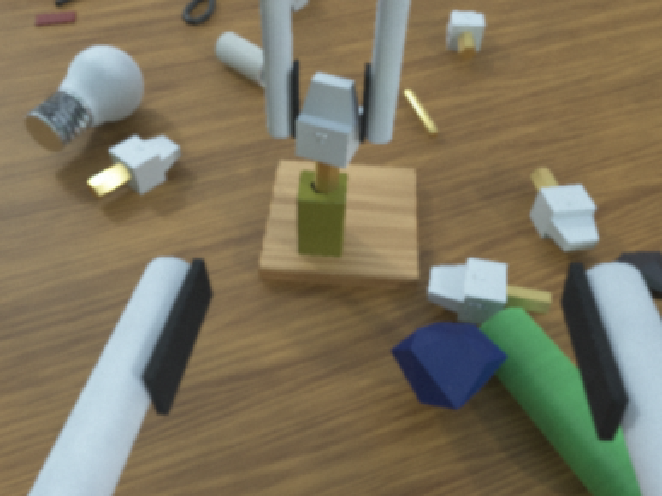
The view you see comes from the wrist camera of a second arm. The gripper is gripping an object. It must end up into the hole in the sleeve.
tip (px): (325, 185)
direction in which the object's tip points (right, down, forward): [-0.03, 0.67, 0.74]
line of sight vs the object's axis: 49°
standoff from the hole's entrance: 0.3 mm
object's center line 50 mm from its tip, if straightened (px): (329, 87)
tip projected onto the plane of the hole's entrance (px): (325, 186)
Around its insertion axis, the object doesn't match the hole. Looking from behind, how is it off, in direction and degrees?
Clockwise by 17°
